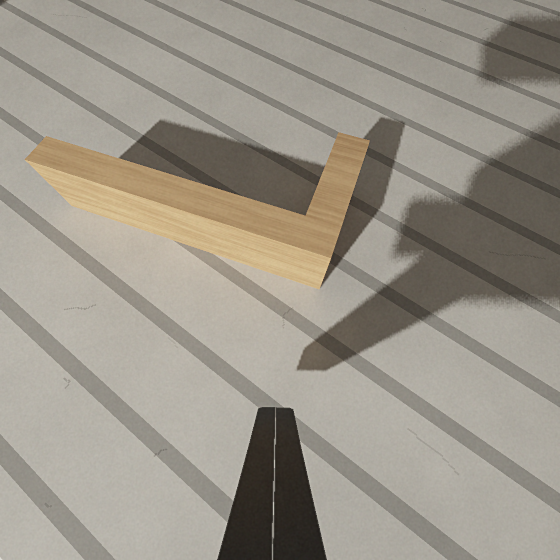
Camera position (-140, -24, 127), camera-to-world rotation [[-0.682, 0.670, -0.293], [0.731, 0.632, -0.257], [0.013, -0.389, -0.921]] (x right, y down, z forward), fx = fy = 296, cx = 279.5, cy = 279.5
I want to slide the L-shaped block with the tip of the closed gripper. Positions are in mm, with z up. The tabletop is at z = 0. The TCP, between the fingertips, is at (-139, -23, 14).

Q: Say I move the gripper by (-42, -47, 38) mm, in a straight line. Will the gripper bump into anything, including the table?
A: No

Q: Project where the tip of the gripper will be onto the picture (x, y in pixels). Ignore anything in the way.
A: (258, 196)

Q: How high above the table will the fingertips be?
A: 52 mm
